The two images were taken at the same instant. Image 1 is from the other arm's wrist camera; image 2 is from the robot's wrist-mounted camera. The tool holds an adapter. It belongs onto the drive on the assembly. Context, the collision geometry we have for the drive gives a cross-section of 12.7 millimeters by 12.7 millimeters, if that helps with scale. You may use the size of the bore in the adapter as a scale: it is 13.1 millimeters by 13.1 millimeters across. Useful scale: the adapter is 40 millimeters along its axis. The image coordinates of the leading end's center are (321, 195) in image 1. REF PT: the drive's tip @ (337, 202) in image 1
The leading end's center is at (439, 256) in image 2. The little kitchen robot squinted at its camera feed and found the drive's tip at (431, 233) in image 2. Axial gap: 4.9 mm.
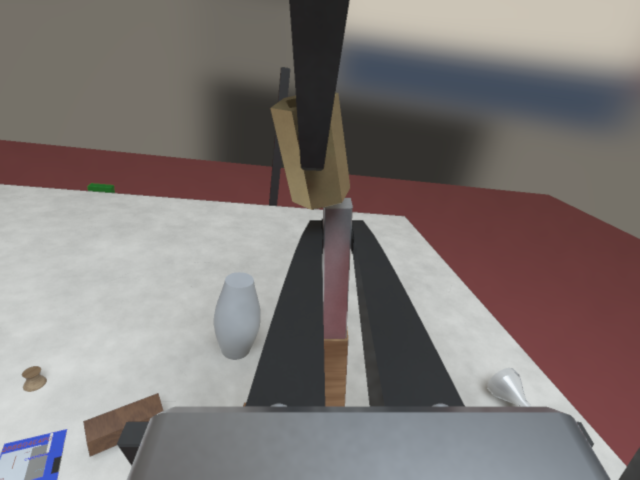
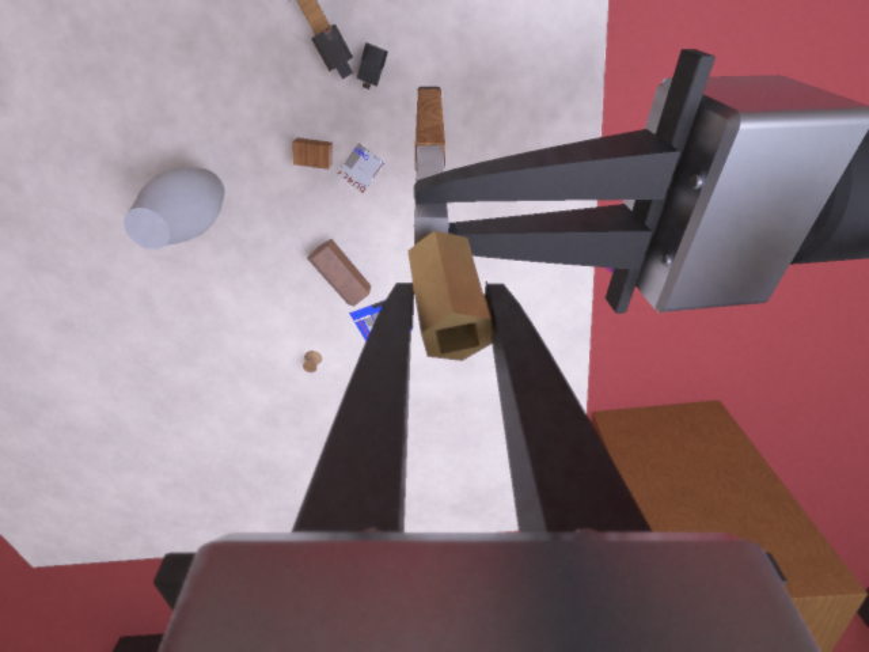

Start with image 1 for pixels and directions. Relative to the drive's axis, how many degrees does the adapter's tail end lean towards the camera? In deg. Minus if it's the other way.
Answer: 8
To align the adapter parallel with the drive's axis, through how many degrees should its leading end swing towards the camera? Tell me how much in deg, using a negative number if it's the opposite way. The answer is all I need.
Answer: 8
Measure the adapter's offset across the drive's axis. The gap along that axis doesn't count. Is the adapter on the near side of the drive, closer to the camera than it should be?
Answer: Yes
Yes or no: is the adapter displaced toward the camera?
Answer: Yes
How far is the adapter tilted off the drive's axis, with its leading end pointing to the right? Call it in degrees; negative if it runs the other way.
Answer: 9
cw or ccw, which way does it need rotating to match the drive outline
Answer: cw
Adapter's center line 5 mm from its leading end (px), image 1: (319, 184)
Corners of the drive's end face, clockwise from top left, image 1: (323, 197), (350, 197), (352, 208), (323, 208)
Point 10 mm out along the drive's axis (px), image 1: (338, 181)
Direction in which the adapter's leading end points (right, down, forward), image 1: [0.16, 0.81, 0.56]
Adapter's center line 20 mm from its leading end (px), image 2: (448, 294)
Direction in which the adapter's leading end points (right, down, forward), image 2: [-0.14, -0.75, 0.64]
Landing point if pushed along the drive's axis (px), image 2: (439, 249)
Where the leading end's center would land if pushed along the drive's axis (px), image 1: (321, 205)
